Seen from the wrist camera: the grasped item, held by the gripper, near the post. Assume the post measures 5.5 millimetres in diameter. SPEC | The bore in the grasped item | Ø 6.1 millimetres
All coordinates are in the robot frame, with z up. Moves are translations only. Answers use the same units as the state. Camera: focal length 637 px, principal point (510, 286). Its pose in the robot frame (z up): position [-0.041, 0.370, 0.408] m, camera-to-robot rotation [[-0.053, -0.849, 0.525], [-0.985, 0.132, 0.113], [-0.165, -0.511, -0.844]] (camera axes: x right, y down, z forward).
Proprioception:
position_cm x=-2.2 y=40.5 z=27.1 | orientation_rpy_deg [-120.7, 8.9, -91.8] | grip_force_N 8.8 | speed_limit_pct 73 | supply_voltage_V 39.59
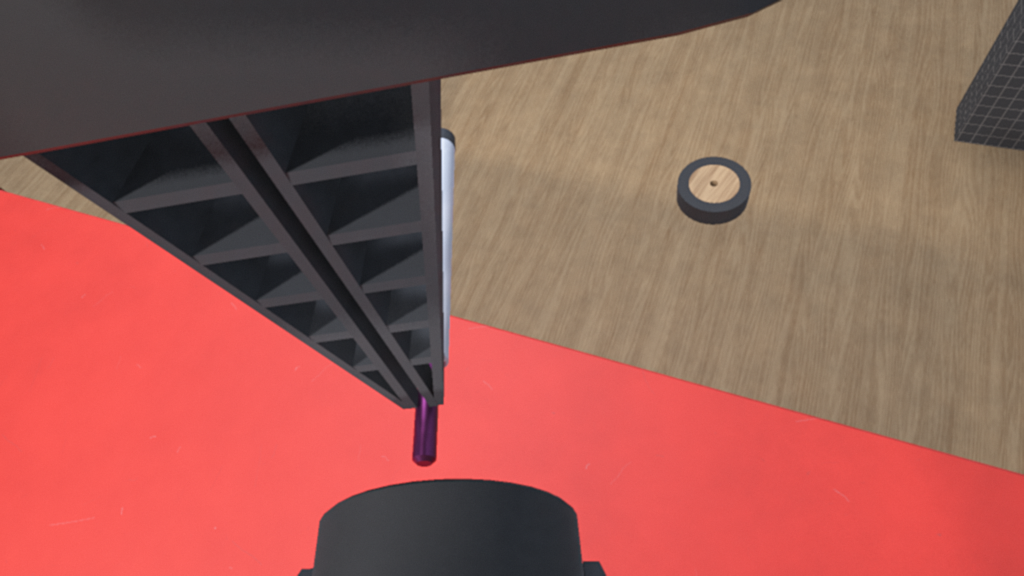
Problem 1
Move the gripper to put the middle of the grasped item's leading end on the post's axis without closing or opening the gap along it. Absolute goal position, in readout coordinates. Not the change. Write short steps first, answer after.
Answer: Now at x=-2.2 y=40.5 z=27.1
Move by x=0.0 y=0.6 z=0.3
x: -2.2 + 0.0 = -2.2
y: 40.5 + 0.6 = 41.1
z: 27.1 + 0.3 = 27.4
So: x=-2.2 y=41.1 z=27.4
